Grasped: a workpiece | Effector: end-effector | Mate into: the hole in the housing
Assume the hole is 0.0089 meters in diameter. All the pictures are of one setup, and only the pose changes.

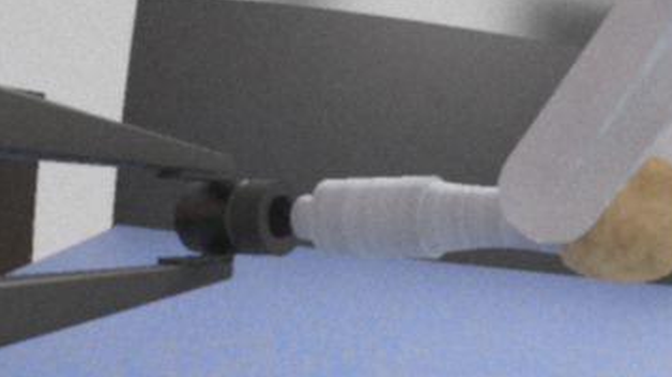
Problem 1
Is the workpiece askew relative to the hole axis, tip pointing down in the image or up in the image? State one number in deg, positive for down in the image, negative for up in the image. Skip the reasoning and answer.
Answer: 0

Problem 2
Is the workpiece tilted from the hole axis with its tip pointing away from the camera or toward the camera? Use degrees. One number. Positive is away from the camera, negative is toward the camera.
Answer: 0
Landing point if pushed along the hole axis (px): (281, 217)
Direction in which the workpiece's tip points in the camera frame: [-0.86, 0.00, 0.51]
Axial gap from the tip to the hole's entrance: 5.2 mm

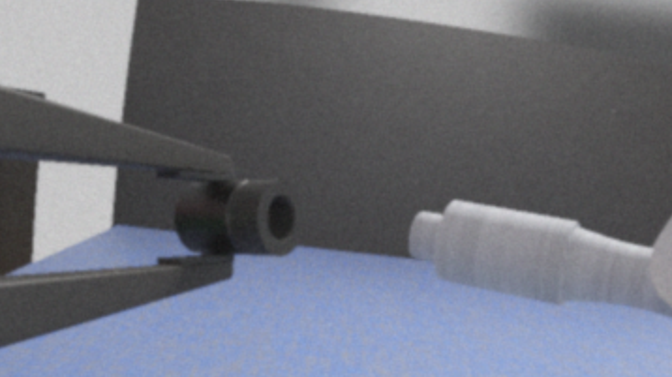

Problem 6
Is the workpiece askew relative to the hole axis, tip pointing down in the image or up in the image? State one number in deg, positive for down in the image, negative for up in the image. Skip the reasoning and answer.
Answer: -10

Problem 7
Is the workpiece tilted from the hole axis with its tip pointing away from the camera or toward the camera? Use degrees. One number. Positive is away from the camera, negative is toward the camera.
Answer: -4
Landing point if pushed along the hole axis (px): (288, 233)
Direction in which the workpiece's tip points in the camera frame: [-0.88, -0.17, 0.44]
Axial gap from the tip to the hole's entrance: 29.3 mm

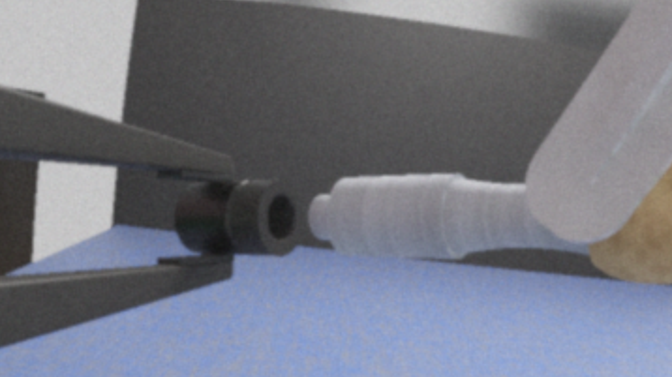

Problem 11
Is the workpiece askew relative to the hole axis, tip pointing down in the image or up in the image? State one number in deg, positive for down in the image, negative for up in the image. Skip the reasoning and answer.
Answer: 0

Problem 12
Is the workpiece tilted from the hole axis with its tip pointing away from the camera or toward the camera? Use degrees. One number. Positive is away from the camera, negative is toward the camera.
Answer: +1
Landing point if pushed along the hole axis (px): (275, 217)
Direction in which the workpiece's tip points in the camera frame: [-0.85, 0.00, 0.53]
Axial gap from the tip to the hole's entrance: 10.9 mm

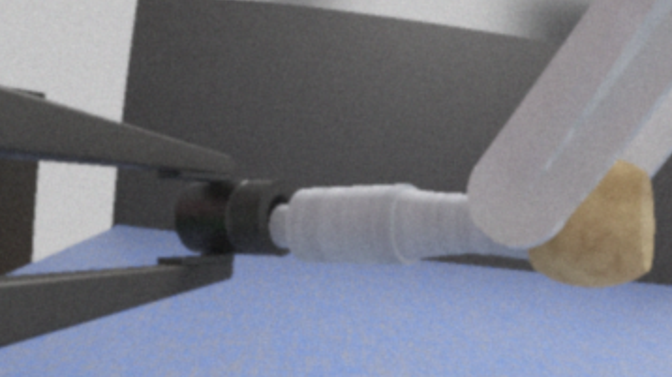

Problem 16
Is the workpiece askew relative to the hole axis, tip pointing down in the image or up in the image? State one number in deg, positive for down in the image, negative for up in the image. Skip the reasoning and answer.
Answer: +1

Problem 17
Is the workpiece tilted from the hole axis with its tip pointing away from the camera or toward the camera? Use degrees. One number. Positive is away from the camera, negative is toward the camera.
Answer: 0
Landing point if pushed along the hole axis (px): (281, 226)
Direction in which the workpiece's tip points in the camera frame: [-0.86, 0.01, 0.51]
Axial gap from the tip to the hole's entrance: 0.2 mm

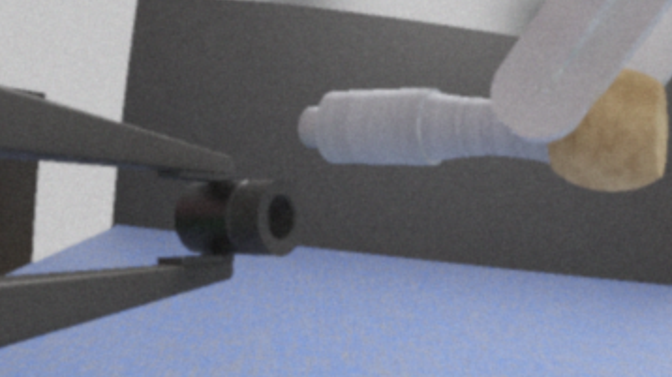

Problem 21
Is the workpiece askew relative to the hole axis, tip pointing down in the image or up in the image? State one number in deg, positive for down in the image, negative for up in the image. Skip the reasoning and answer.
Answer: -3

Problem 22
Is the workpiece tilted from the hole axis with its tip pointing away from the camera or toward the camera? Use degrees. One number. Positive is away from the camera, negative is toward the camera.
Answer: +1
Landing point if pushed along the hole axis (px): (301, 128)
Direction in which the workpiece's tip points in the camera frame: [-0.86, -0.06, 0.51]
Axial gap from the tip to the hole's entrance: 2.2 mm

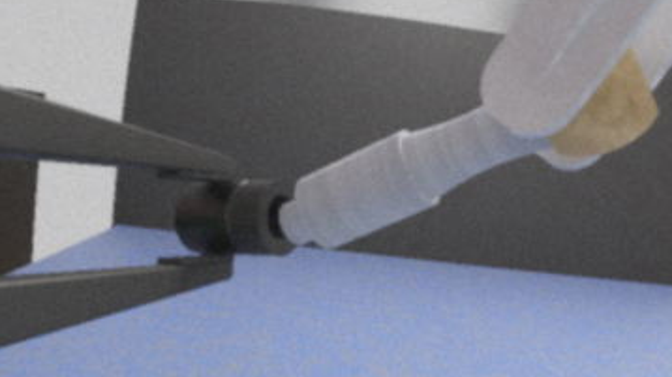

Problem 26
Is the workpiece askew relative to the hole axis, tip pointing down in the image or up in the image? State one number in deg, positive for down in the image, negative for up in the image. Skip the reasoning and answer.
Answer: +21

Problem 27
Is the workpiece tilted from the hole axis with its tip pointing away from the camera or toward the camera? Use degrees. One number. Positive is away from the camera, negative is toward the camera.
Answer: -5
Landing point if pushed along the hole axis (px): (274, 225)
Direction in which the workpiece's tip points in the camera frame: [-0.84, 0.36, 0.41]
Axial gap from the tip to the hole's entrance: 4.2 mm

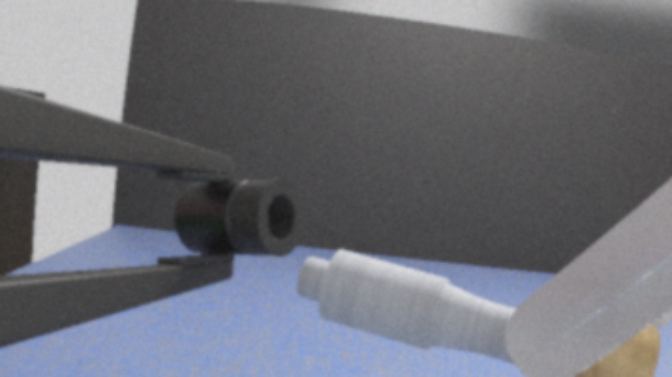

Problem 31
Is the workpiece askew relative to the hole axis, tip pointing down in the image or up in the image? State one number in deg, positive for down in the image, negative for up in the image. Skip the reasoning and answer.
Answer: -14

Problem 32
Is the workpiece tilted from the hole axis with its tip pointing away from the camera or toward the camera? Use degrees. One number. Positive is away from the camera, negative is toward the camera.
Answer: -15
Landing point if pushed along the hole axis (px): (294, 275)
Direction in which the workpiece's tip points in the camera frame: [-0.93, -0.25, 0.27]
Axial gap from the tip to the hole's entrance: 2.6 mm
